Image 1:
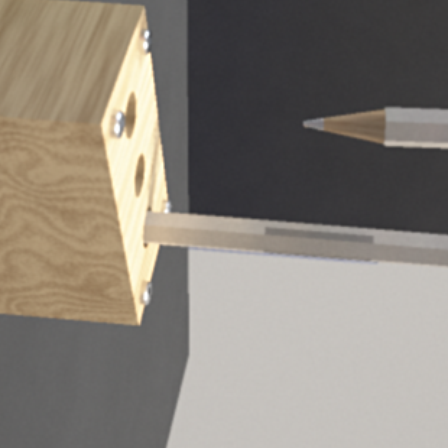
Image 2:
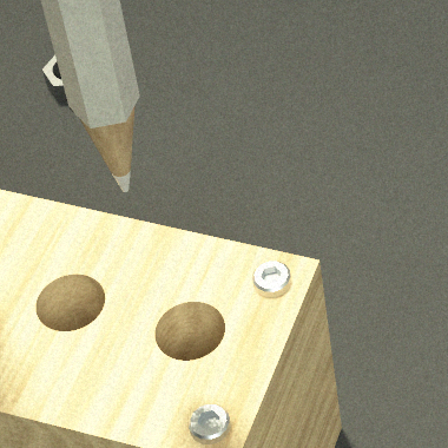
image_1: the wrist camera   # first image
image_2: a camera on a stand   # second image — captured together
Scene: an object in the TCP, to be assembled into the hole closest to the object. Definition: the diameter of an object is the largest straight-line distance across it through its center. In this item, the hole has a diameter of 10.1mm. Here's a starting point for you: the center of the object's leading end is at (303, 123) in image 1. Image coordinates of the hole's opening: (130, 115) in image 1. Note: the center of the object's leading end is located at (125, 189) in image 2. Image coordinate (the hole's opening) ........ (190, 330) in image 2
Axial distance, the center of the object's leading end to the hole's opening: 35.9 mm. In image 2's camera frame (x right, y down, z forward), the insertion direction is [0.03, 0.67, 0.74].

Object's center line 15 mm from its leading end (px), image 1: (374, 126)
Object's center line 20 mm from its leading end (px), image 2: (100, 85)
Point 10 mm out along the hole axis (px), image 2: (180, 290)
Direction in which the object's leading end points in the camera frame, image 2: [0.00, 0.65, 0.76]
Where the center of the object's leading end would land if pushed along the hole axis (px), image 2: (167, 347)
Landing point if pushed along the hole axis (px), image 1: (135, 110)
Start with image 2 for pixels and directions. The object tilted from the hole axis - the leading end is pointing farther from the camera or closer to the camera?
Farther
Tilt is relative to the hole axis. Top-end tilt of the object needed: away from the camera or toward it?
The top end needs tilting 2° away from the camera.
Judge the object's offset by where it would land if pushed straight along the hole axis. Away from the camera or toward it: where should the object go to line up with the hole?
Away from it
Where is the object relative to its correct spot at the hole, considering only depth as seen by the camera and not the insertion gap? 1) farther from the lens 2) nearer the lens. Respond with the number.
2
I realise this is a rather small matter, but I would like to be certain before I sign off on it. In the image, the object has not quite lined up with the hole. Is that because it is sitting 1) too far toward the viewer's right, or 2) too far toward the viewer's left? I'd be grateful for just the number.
2
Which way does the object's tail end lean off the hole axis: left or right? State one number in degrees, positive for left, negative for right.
-1
